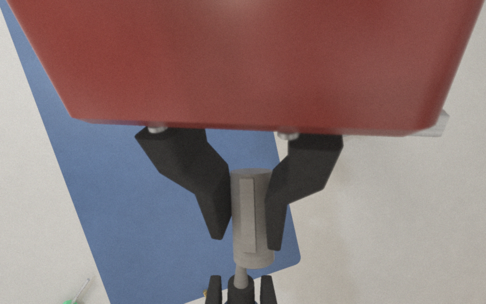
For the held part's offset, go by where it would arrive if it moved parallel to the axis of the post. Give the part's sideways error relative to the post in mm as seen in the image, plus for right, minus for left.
+5.5 mm
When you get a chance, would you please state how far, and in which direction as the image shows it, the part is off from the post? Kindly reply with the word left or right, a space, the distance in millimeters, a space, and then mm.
right 5.5 mm
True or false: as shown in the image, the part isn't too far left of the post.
True
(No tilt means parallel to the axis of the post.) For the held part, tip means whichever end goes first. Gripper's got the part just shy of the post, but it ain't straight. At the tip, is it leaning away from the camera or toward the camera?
Toward
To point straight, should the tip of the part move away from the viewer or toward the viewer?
away
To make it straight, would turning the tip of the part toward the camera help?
No
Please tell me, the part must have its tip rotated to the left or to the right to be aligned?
To the left.
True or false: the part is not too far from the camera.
True
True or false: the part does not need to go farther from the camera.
False
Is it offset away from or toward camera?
Toward
